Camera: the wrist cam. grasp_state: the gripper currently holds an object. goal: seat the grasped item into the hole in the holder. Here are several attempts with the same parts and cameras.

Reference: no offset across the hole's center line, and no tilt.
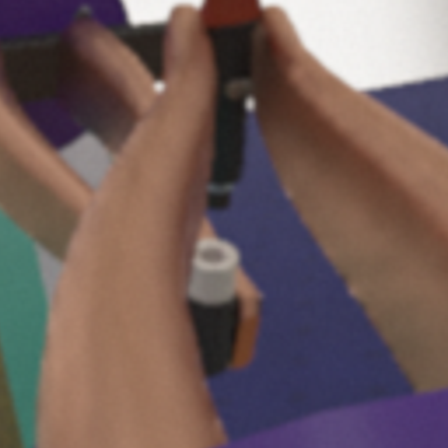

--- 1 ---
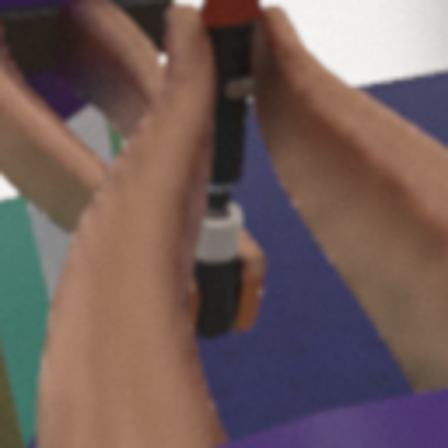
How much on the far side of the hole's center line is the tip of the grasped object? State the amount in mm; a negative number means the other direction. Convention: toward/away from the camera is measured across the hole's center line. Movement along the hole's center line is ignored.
0.0

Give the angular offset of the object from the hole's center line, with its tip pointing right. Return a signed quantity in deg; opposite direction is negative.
0
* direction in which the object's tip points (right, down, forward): [-0.03, 0.92, 0.38]

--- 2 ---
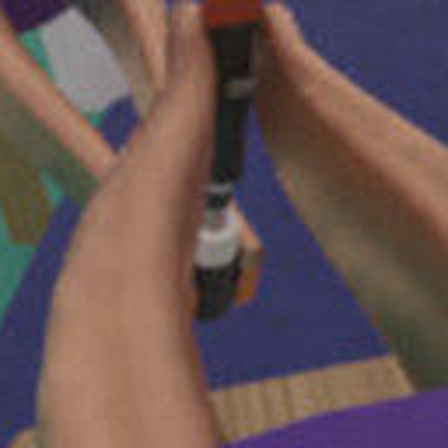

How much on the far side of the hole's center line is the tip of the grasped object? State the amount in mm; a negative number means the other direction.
1.8
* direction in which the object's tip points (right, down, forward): [-0.02, 0.93, 0.38]

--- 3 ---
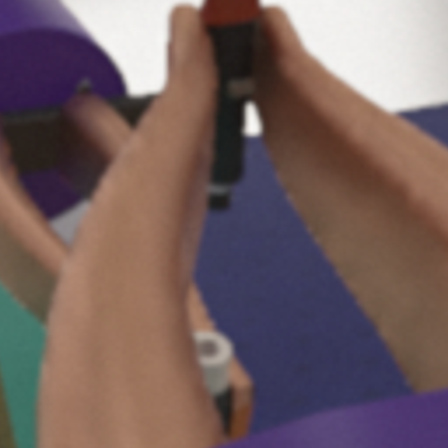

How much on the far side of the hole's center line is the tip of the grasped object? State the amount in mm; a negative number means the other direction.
-1.4

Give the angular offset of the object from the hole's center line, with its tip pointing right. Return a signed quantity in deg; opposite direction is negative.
0
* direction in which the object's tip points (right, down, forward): [-0.02, 0.93, 0.36]

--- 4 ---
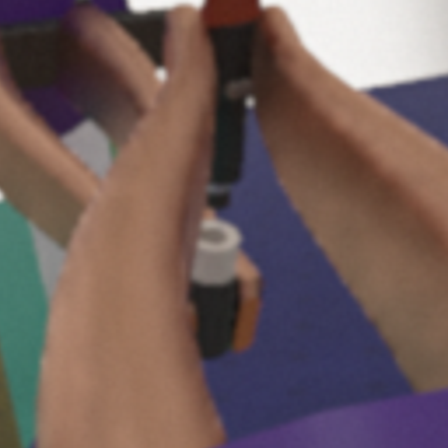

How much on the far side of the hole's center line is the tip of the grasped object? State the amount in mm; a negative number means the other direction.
0.1

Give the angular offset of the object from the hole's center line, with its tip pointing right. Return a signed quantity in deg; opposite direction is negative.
0
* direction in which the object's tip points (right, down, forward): [-0.03, 0.93, 0.38]

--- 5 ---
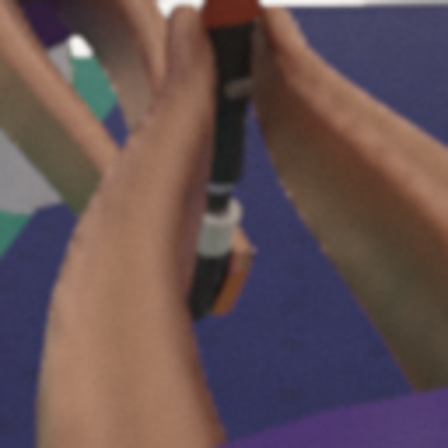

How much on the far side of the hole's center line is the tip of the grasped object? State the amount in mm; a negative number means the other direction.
-0.1

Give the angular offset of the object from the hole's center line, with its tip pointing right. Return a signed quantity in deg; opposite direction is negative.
11
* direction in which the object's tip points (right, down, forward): [-0.02, 0.93, 0.38]

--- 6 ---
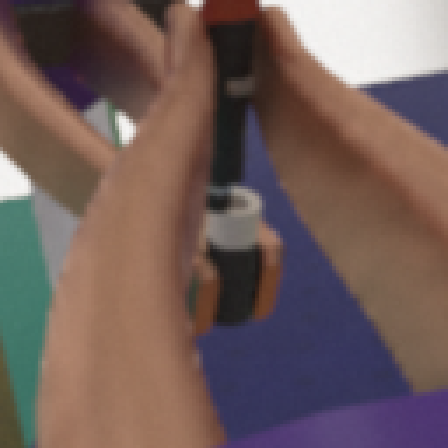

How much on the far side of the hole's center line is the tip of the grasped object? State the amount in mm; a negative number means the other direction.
-4.2

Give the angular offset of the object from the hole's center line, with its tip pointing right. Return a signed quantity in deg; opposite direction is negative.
0
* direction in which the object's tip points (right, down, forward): [-0.02, 0.94, 0.33]

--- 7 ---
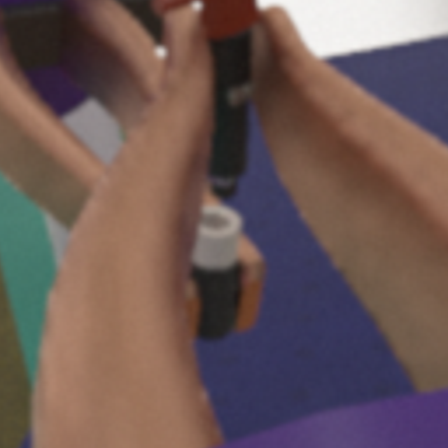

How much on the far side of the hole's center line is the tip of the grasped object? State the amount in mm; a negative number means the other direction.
1.8

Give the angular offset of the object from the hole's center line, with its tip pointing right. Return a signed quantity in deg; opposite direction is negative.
2
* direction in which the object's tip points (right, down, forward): [0.04, 0.85, 0.53]
